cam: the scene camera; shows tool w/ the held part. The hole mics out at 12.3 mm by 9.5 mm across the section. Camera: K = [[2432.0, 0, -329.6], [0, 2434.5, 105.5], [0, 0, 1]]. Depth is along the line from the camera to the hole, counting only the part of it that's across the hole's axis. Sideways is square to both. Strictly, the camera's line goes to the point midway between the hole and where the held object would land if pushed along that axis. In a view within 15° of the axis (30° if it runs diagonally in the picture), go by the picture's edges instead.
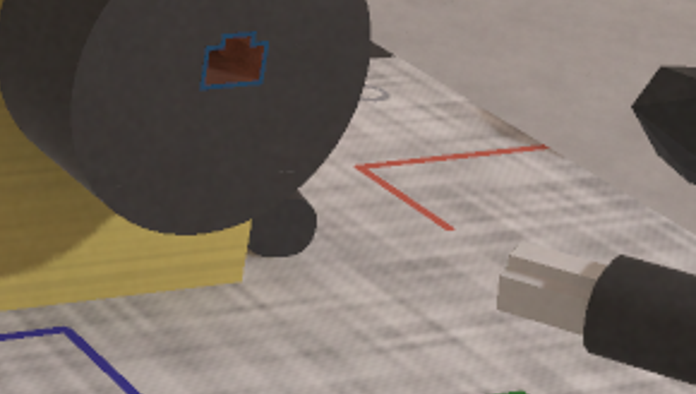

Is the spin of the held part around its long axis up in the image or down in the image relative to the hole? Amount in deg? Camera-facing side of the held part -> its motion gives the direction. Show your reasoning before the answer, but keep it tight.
Across its tip, its midline runs from (509, 298) to (513, 253)
Matched to the hole, that would run from (507, 300) to (515, 251)
So it's rolled about 10° down in the image
=> Down, 10°

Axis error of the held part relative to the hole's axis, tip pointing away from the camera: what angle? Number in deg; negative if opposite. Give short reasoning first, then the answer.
If it were straight, the held part would be seen about 47° from end-on
It's seen about 73° from end-on
Its tail end leans 73 - 47 = 26° away from the camera, so its tip points towards the camera
=> -26

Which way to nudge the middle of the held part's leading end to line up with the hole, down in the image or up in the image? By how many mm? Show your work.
Tip at (511, 276), hole at (234, 65)
Gap along the axis ≈ 87.1 mm
Pushed straight in, it lands at (229, 81)
Its miss has a component of 16.1 px down in the image
Scale that way ≈ 5.19 px/mm
Offset = 16.1 / 5.19 = 3.1 mm
=> Up, 3.1 mm

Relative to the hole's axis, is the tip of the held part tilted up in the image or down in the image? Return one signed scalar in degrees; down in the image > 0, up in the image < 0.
18
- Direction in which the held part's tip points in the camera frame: [-0.77, -0.24, 0.59]
